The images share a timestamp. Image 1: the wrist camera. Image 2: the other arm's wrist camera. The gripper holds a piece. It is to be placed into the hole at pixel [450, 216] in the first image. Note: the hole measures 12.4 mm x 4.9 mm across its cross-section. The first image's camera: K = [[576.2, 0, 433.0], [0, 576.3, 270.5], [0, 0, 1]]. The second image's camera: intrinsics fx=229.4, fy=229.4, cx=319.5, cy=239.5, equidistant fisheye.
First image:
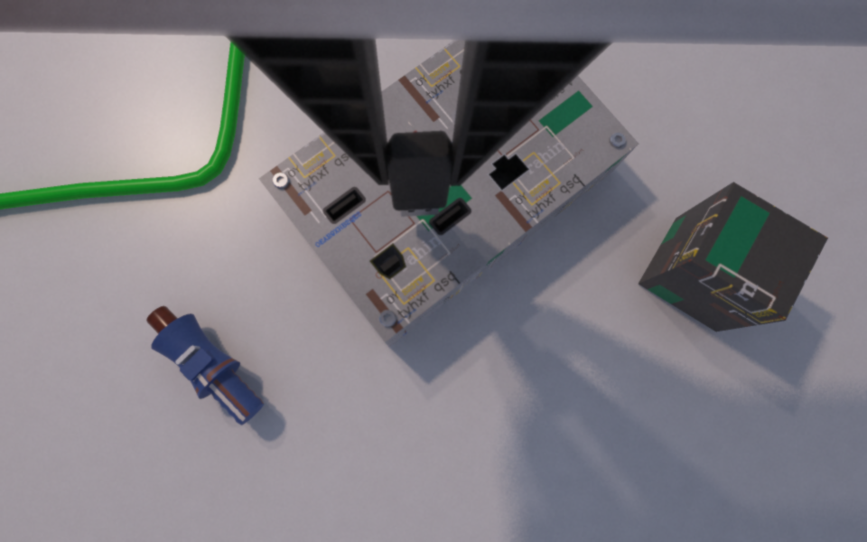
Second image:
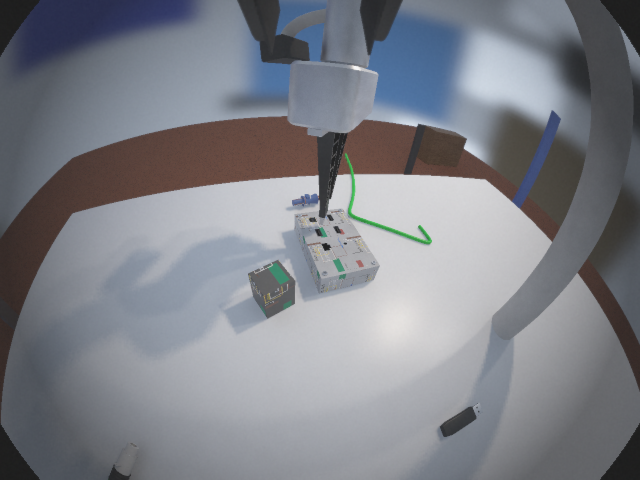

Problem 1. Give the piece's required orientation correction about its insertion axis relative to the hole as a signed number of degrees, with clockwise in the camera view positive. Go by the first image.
-34.4°
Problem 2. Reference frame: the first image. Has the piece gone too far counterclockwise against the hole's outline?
No
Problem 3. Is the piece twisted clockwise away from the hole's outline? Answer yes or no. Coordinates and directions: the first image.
Yes
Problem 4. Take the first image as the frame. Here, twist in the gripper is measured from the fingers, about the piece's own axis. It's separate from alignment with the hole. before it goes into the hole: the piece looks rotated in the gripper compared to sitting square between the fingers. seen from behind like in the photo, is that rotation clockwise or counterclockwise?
counterclockwise
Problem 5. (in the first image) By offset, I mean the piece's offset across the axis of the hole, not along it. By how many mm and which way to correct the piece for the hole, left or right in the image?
10.4 mm right
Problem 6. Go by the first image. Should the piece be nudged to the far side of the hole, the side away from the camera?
Yes
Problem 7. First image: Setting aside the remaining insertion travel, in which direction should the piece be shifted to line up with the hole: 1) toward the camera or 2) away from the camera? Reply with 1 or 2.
2
